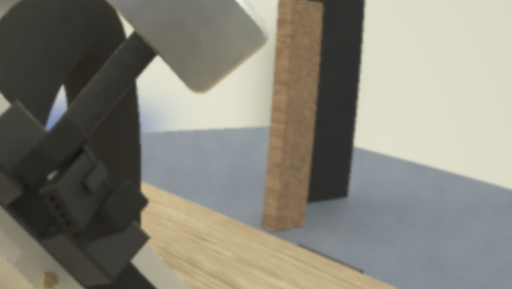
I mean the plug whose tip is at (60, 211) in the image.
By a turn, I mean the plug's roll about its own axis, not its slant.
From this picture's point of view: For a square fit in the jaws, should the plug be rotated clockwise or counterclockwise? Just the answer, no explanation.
Counterclockwise
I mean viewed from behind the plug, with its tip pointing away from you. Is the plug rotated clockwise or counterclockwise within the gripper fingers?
Counterclockwise
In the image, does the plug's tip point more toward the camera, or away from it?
Toward
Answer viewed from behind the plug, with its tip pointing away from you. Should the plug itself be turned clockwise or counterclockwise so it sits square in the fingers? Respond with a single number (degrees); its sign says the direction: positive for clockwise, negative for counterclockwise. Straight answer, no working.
15
